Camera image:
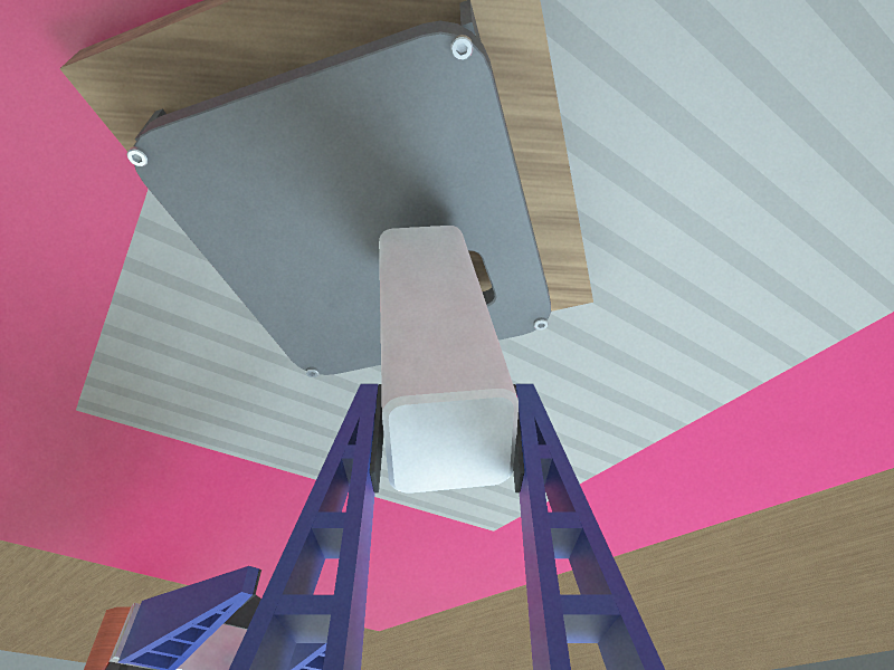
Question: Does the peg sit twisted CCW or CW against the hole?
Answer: It sits twisted 18° CW.
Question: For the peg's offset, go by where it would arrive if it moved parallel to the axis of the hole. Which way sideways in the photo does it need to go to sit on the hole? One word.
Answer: right
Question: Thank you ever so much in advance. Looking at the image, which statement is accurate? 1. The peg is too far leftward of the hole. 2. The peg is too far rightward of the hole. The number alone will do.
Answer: 1
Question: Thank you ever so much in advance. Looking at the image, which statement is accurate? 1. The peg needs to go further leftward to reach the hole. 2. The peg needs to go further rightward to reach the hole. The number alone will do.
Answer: 2
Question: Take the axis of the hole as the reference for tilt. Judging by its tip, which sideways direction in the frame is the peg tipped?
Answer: Left
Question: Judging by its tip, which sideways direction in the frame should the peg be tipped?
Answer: Right
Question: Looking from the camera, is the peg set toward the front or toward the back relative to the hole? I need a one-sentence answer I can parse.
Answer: It is set toward the front.
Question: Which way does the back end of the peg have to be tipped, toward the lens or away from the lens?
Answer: Away from the lens
